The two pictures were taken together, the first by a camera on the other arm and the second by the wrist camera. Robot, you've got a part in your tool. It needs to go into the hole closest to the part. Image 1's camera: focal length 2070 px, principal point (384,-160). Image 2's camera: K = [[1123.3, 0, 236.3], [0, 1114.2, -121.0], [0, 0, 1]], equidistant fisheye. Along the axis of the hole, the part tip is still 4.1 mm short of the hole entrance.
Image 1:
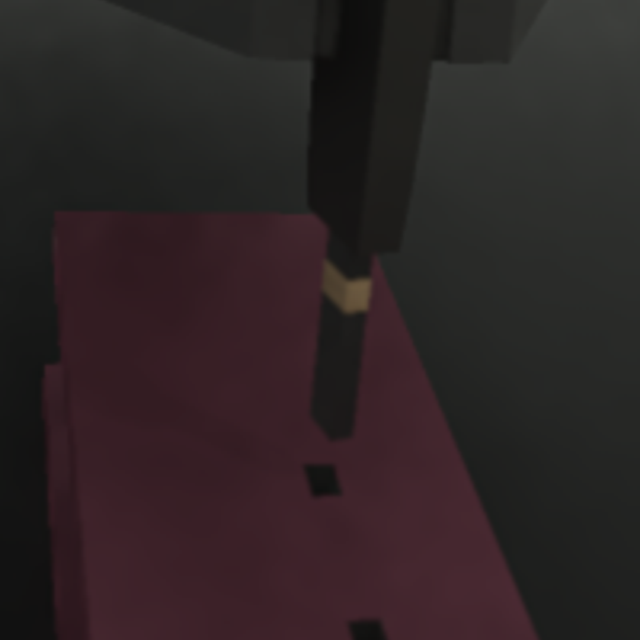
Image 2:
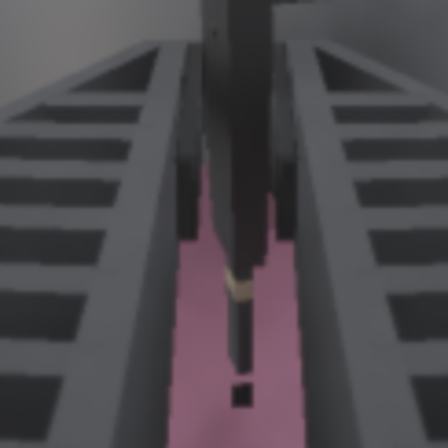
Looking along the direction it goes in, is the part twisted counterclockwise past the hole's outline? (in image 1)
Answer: Yes.
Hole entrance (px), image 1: (322,480)
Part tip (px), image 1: (330,427)
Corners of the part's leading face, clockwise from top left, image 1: (309,415), (331,412), (353,438), (330,442)
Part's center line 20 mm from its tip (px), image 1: (360,150)
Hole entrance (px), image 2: (242,395)
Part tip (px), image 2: (240,364)
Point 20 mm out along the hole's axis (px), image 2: (241,234)
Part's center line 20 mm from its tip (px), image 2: (238,197)
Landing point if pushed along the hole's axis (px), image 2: (240,394)
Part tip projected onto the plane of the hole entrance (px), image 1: (325,481)
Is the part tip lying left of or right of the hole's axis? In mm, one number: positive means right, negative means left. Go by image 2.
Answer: 0
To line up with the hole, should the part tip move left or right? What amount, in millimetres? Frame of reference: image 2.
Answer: 0 mm
